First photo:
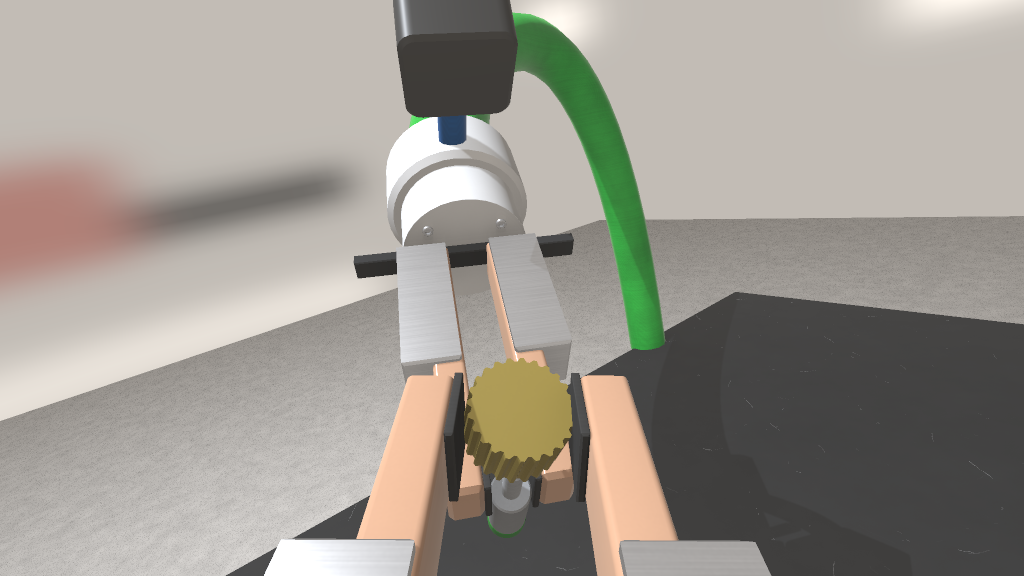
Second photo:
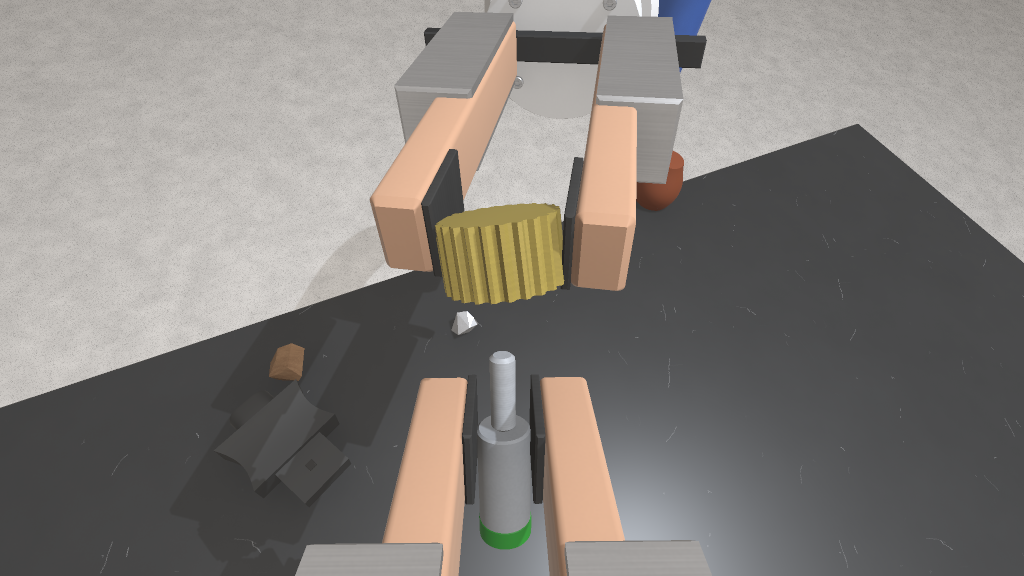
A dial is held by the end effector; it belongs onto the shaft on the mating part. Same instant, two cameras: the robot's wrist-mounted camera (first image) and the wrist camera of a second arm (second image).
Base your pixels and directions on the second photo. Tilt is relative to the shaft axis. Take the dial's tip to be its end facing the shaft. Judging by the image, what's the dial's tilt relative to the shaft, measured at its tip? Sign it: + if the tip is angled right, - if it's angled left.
6.3°
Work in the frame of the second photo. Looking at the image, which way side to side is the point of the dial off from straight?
Right
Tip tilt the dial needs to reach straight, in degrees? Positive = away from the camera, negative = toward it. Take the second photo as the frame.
+1.5°
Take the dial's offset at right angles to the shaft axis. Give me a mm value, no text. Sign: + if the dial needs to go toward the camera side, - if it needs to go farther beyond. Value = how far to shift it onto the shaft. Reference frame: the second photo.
-4
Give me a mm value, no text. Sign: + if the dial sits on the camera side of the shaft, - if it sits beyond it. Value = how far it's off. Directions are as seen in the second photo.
4
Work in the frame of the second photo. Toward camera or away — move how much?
4 mm away from the camera.
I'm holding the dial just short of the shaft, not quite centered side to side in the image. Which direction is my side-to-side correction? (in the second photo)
Leftward.
